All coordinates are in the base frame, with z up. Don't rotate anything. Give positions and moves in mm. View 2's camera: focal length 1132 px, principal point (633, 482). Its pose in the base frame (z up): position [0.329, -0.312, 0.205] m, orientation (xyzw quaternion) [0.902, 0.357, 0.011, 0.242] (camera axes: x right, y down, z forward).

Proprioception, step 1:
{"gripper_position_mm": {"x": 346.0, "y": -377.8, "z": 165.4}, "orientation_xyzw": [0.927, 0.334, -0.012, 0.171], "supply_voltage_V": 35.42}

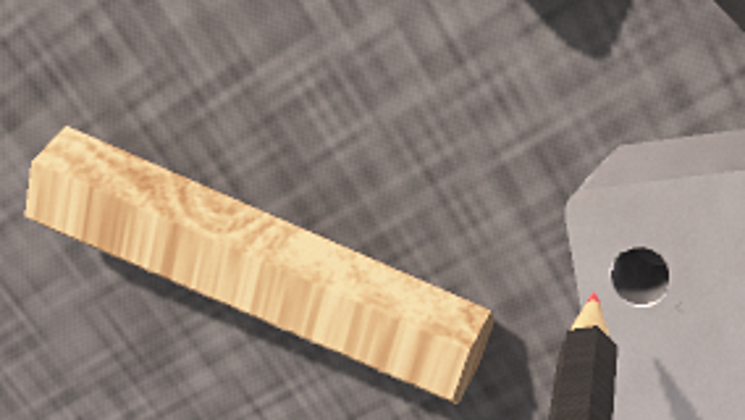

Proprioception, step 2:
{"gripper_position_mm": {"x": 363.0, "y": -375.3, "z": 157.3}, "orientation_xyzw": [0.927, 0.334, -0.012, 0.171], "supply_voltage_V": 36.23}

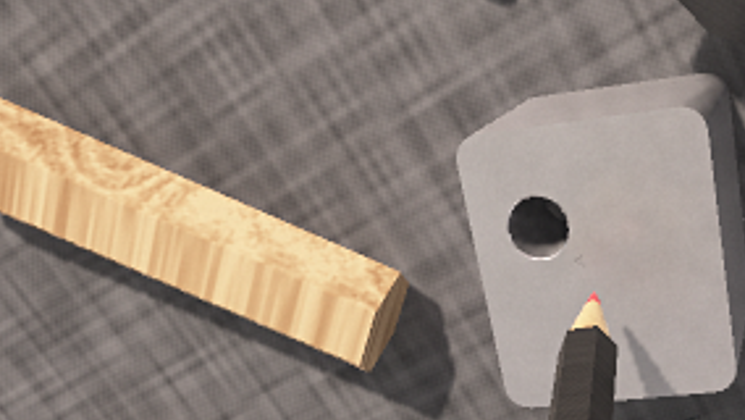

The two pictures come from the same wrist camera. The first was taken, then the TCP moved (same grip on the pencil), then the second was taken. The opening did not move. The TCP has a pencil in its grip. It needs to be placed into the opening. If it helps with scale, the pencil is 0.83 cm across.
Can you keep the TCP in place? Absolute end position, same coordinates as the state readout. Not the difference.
{"x": 363.0, "y": -375.3, "z": 157.3}
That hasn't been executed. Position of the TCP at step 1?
{"x": 346.0, "y": -377.8, "z": 165.4}
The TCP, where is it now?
{"x": 363.0, "y": -375.3, "z": 157.3}
